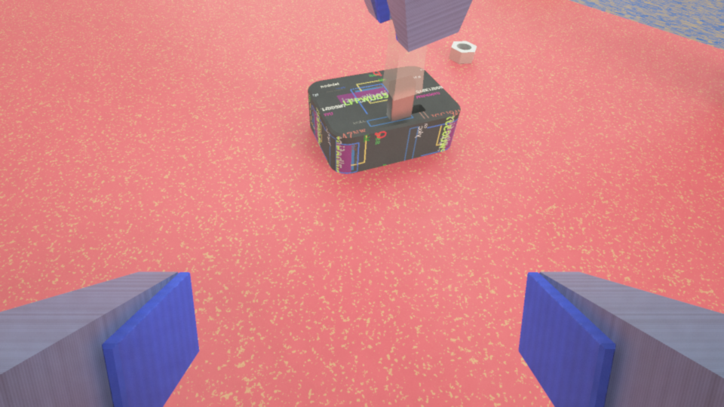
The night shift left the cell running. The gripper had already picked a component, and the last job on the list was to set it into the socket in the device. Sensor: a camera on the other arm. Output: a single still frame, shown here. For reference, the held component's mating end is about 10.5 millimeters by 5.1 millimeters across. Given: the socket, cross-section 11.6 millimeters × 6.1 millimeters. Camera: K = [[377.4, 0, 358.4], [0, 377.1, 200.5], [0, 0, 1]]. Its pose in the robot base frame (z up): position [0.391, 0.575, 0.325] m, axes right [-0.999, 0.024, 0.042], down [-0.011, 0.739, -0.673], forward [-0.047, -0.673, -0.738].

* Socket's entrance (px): (412, 109)
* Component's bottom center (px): (398, 115)
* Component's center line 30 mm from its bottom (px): (405, 59)
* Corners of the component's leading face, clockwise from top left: (386, 114), (406, 109), (411, 116), (391, 121)
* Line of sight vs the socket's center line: 57°
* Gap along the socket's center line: 1.9 mm
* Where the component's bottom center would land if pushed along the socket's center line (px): (398, 118)
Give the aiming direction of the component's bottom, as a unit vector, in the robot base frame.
[-0.05, -0.17, -0.98]
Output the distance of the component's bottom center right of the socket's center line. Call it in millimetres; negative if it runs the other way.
-6.1
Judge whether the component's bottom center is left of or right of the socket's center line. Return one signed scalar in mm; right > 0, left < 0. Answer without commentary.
-6.1
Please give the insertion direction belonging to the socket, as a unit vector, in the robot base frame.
[0.00, 0.00, -1.00]
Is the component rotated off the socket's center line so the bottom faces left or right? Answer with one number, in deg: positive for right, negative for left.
1
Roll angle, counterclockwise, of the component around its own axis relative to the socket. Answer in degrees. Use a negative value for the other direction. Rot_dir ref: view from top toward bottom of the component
0
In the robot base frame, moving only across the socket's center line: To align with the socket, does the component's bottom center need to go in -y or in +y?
-y
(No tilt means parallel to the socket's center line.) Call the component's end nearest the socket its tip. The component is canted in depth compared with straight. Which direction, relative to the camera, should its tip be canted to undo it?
Toward the camera
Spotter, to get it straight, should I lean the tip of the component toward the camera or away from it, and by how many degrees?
Toward the camera, 10°
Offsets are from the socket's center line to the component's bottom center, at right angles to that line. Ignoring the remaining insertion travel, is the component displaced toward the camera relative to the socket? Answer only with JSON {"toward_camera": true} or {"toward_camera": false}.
{"toward_camera": true}
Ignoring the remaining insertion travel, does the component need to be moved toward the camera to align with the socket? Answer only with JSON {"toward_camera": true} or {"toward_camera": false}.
{"toward_camera": false}
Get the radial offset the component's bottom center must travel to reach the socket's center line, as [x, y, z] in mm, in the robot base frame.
[-7.8, -7.8, 0.0]
